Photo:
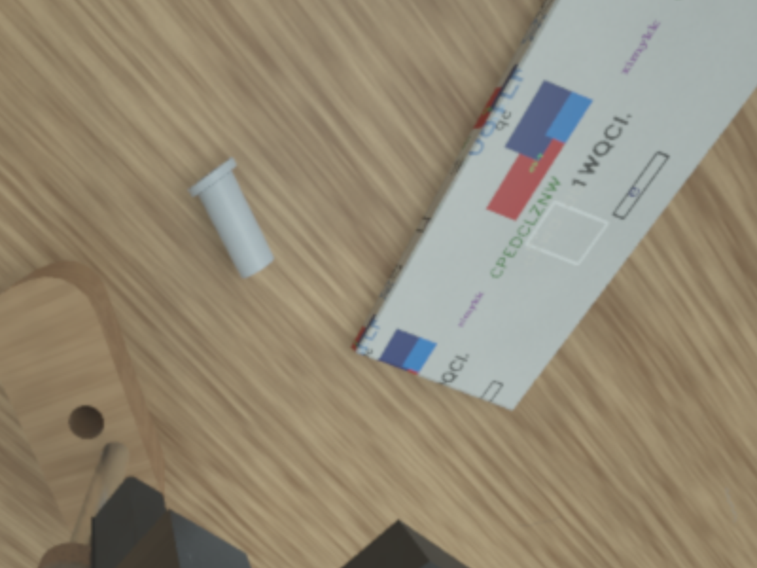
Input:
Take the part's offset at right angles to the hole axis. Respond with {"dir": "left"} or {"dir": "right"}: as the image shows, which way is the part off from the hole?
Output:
{"dir": "right"}

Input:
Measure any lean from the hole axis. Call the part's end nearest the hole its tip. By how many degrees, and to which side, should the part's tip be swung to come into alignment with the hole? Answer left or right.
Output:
3 degrees, left

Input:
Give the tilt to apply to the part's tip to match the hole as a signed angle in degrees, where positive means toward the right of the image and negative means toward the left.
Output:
-3°

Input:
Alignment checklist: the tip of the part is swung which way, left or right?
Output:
right

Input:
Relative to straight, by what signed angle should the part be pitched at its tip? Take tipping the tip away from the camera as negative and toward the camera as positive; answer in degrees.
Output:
-6°

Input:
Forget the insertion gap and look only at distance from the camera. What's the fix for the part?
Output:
Move it toward the camera.

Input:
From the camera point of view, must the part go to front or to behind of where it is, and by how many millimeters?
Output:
To front, 4.7 mm
